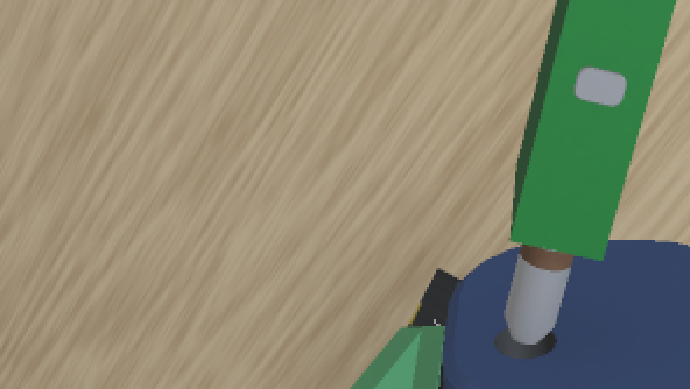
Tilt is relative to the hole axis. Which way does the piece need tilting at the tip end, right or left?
Right

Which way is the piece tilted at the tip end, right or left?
Left

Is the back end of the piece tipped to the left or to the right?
right
